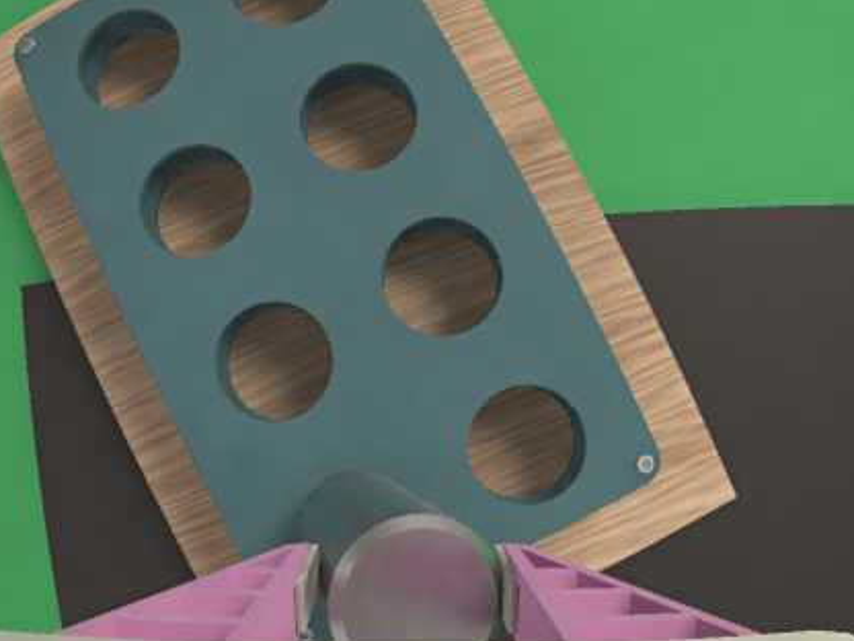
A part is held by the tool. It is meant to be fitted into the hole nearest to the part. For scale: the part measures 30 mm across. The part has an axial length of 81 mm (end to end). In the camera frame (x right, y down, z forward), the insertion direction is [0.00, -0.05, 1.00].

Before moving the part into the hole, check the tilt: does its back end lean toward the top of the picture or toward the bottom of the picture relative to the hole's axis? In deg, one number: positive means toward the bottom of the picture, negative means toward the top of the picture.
0

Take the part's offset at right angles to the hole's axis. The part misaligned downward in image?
No

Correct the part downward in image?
Yes

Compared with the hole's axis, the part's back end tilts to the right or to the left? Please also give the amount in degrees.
11 degrees right
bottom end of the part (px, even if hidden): [356, 527]
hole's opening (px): [358, 530]
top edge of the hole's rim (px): [358, 470]
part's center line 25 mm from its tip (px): [371, 545]
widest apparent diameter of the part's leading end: 101 px
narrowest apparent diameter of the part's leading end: 98 px
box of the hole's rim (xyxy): [298, 470, 418, 588]
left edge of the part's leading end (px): [306, 528]
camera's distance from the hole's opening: 21.7 cm
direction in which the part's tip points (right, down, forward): [-0.19, -0.06, 0.98]

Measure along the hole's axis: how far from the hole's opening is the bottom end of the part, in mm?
Can't tell exactly from nearly end-on: about 0 to 21 mm. A side view would settle it.
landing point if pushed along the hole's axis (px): [357, 525]
